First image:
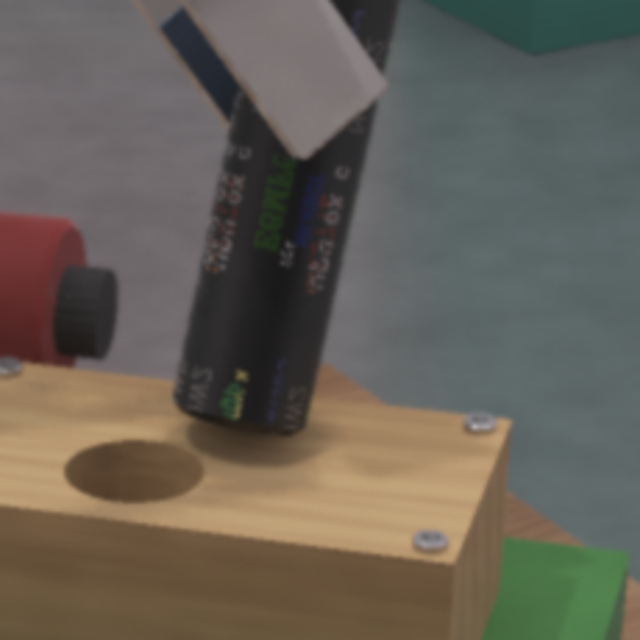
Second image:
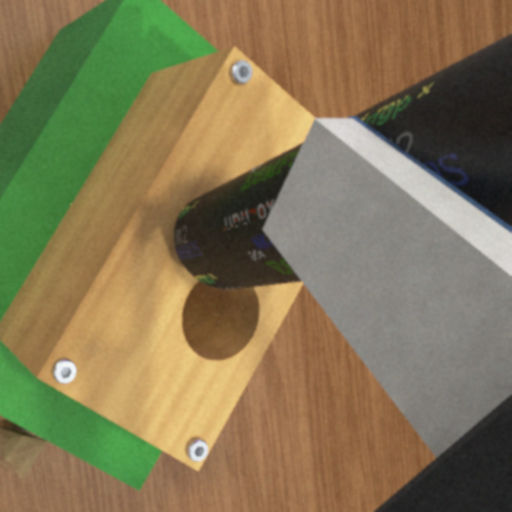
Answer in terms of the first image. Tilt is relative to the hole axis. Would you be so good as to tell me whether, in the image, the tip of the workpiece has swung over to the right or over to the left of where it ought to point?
It has swung 11° over to the left.
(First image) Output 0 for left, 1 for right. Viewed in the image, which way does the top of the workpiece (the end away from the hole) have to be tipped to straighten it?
0
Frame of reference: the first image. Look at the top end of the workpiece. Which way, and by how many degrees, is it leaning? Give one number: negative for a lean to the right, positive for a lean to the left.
-11°
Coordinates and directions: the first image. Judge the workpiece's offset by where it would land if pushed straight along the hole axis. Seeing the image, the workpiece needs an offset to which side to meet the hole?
The left
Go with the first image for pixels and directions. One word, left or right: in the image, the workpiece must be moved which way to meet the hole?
left
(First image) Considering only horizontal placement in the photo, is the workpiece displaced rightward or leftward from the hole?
It's displaced rightward.
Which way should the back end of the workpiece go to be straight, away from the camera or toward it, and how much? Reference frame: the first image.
Toward the camera, 19 degrees.
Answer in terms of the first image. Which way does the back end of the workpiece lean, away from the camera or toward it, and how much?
Away from the camera, 19 degrees.
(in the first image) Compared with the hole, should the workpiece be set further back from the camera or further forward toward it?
Further forward
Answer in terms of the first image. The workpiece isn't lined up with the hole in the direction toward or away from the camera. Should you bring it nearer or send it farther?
Nearer
